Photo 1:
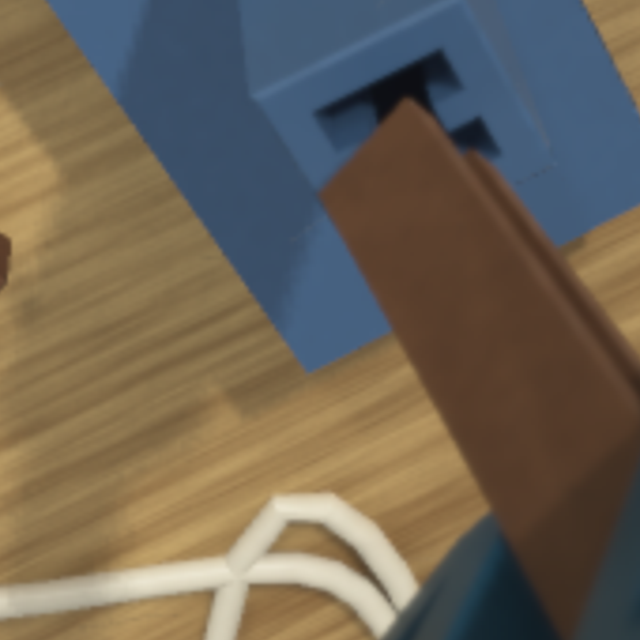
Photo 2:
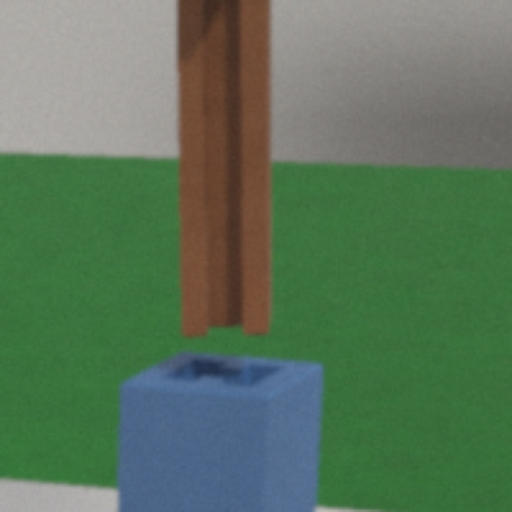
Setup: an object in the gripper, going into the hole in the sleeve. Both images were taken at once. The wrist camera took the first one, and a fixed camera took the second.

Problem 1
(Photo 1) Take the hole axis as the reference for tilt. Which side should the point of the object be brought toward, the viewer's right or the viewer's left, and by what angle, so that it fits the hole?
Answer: The viewer's right, 9°
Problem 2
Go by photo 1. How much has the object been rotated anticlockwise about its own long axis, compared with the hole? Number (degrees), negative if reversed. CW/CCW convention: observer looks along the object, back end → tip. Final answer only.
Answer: 18
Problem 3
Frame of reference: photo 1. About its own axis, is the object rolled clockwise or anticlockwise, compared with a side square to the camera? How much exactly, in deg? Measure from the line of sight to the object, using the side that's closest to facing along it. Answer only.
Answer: 17° anticlockwise
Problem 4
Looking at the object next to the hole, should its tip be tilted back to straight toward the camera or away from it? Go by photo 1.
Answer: Its tip should be tilted back toward the camera.
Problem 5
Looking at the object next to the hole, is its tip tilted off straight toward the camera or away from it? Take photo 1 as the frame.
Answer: Its tip is tilted off away from the camera.
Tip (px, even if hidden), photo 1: (406, 177)
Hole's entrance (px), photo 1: (409, 134)
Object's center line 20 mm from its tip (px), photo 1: (495, 312)
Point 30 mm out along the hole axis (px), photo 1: (471, 385)
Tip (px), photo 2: (227, 322)
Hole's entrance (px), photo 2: (222, 372)
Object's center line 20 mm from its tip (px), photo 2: (225, 141)
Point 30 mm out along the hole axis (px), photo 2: (234, 88)
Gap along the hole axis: 5.2 mm
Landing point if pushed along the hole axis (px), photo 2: (225, 370)
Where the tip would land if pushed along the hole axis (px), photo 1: (397, 140)
